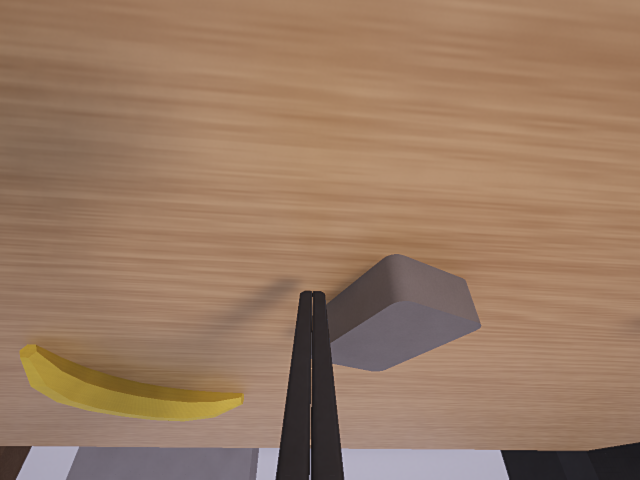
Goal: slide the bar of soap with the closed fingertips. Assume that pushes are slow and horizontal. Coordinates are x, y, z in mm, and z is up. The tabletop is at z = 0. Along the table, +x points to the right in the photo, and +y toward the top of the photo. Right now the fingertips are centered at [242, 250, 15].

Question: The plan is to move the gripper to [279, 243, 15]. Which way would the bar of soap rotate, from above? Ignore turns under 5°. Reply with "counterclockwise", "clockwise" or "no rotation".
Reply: clockwise

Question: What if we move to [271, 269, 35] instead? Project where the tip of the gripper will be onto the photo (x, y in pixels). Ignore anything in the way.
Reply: [392, 316]
